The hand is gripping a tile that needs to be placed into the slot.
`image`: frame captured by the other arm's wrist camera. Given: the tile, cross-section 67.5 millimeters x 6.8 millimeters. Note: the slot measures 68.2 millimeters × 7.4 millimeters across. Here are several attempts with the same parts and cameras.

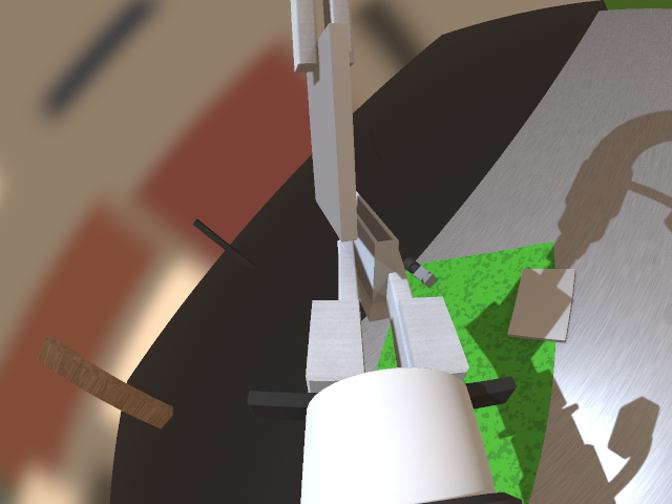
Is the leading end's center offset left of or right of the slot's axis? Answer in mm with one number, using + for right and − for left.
-16.7

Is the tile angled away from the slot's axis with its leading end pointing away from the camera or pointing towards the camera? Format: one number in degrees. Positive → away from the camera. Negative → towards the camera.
-6

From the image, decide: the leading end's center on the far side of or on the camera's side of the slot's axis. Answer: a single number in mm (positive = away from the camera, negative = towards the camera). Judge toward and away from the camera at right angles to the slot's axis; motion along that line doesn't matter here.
-16.5

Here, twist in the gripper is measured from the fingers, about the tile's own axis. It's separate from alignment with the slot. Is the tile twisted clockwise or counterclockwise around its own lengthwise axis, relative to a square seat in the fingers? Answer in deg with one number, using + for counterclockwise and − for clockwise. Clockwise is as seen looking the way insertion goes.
0

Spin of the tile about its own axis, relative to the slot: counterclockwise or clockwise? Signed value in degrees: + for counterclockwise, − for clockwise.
0
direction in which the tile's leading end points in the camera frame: [0.06, 0.90, 0.42]

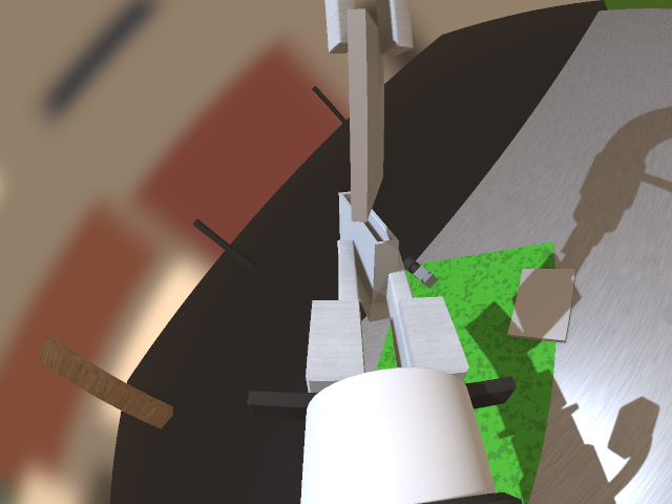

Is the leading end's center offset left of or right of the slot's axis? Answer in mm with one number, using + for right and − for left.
3.3

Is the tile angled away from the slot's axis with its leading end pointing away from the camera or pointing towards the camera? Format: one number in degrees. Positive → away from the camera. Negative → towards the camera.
0

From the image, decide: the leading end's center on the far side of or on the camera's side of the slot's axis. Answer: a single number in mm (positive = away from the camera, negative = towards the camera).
-7.8

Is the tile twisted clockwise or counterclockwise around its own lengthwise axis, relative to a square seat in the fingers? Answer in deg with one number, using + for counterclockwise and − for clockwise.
-30

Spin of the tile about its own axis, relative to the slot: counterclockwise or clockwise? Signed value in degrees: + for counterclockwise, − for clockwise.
-27
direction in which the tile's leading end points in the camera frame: [0.03, 0.86, 0.51]

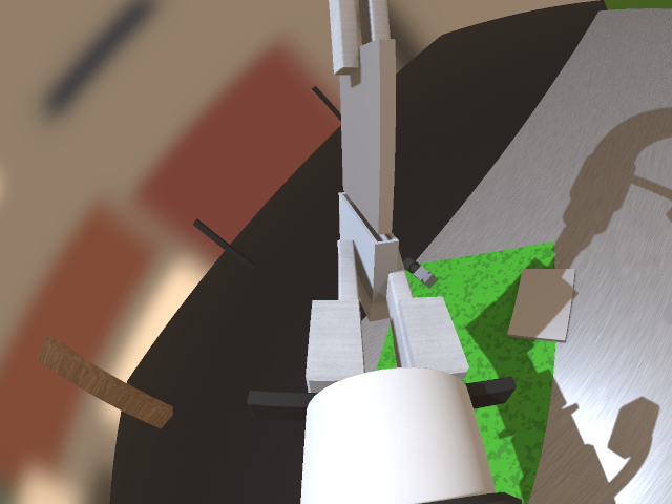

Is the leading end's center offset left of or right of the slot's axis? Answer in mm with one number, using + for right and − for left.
-0.2

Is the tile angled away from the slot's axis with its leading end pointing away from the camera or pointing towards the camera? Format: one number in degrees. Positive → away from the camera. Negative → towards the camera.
0

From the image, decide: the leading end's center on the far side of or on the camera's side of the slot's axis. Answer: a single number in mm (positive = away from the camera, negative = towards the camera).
0.0

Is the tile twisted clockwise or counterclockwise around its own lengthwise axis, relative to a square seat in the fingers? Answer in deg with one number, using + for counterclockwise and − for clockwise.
0

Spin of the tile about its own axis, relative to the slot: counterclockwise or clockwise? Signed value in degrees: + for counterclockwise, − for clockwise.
0
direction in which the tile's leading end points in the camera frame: [0.03, 0.86, 0.50]

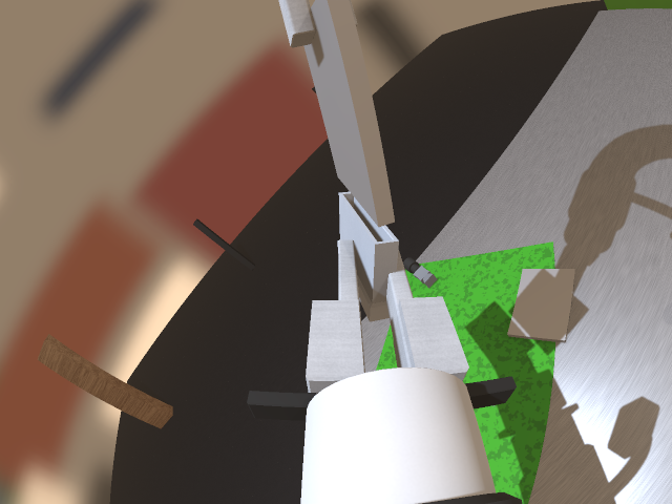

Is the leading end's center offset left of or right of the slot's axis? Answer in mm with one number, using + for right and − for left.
-1.6

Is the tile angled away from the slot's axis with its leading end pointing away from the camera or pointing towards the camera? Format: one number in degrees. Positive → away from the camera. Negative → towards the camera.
4

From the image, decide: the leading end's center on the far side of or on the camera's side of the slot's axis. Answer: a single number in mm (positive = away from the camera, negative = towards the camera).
-23.0

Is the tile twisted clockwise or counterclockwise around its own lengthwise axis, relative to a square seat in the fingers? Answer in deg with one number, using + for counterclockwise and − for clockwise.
0

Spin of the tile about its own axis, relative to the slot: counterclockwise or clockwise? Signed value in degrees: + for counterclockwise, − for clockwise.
0
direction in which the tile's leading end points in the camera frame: [0.23, 0.81, 0.53]

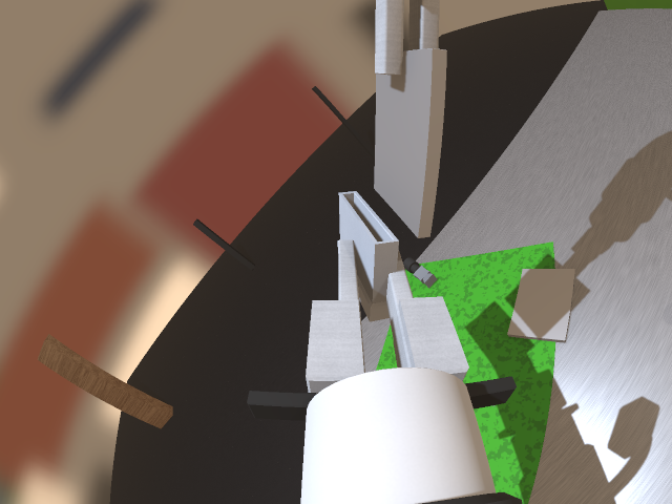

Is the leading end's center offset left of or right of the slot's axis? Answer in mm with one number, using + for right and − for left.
19.3

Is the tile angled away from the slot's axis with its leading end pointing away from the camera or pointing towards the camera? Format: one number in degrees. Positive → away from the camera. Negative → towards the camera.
2

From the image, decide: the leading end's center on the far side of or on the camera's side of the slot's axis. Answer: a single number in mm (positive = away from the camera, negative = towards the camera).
4.0

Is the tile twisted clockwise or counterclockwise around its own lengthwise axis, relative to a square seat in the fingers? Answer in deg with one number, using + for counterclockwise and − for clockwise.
5

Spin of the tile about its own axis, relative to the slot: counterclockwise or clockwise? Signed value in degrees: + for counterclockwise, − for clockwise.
-1
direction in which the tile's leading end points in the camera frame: [0.02, 0.84, 0.54]

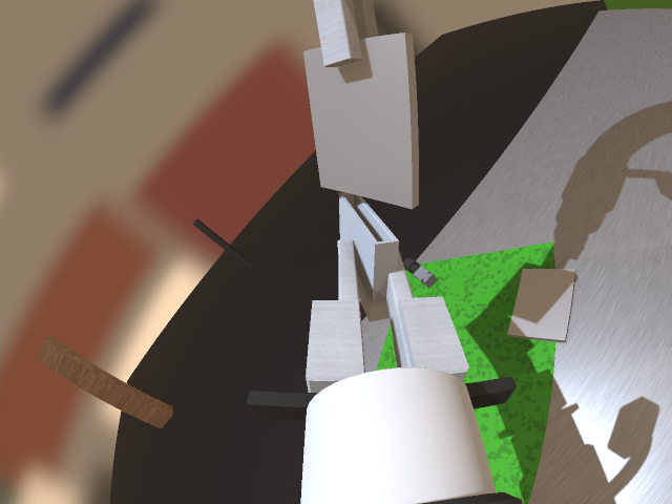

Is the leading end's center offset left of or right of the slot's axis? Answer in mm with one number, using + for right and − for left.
0.6

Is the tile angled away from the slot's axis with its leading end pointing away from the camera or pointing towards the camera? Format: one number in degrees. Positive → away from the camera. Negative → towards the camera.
1

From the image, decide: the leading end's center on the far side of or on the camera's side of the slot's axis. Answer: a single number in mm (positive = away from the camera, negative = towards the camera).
8.3

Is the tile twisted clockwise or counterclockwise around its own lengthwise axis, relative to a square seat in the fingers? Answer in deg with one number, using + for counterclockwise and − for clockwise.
0

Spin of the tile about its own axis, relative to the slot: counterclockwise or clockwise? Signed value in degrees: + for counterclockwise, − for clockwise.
33
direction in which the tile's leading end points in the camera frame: [0.10, 0.85, 0.52]
